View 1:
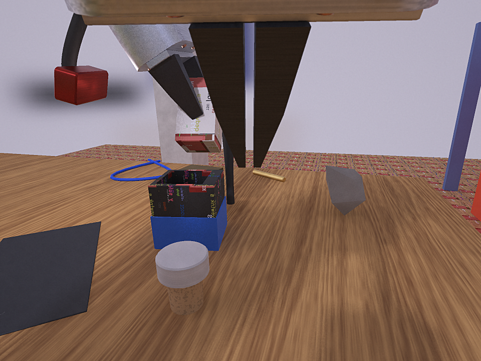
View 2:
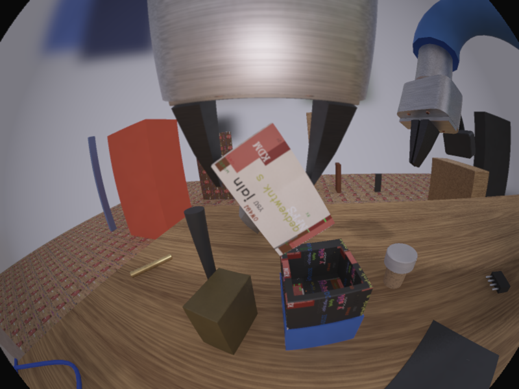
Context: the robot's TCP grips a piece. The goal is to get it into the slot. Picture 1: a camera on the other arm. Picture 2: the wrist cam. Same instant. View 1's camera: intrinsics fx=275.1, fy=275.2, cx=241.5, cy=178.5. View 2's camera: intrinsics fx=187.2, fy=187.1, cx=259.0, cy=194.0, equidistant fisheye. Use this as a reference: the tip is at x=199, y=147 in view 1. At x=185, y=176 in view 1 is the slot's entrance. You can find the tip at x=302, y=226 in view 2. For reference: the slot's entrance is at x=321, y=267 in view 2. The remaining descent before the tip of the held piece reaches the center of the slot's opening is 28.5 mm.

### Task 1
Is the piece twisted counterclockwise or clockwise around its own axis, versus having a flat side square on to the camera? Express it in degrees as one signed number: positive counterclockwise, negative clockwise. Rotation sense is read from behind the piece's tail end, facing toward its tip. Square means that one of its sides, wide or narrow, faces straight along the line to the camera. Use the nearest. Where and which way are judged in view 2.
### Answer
-6
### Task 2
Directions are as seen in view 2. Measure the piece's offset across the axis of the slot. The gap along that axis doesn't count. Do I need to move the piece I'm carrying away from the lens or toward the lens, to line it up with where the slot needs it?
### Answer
I need to move it toward the lens.
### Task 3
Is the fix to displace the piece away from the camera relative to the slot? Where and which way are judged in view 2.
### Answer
No
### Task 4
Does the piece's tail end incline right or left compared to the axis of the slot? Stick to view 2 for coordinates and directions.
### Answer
Left
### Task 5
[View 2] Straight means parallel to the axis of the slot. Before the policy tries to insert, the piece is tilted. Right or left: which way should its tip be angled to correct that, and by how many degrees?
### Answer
Left, 28 degrees
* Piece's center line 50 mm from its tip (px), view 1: x=202, y=102
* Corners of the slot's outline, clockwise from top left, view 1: x=155, y=183, x=171, y=170, x=211, y=170, x=202, y=184
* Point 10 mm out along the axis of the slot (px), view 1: x=184, y=167
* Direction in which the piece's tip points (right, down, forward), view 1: [-0.03, 0.98, -0.20]
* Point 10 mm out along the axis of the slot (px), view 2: x=322, y=256
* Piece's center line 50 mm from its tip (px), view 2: x=261, y=167
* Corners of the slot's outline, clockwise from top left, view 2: x=286, y=253, x=340, y=246, x=363, y=283, x=294, y=295
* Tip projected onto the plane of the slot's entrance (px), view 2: x=302, y=258
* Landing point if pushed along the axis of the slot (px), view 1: x=201, y=173
